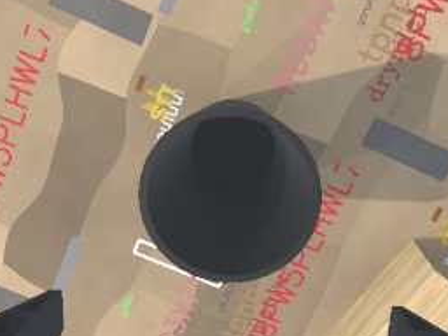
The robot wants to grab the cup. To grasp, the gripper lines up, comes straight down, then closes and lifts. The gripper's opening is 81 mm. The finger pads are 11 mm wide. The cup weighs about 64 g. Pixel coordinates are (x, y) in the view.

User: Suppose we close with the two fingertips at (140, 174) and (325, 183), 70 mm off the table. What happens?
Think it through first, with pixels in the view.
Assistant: Way in: clear.
The fingers overlap it by 26 mm from their tips.
Width at the pads: 72 mm
Once gripped, the pads press on it head-on.
Weight: about 64 g
Center of mass: (231, 168), 4 mm horizontally from the middle of where it's gripped
The pads can hold that.
Answer: It's held firmly, and lifts cleanly.
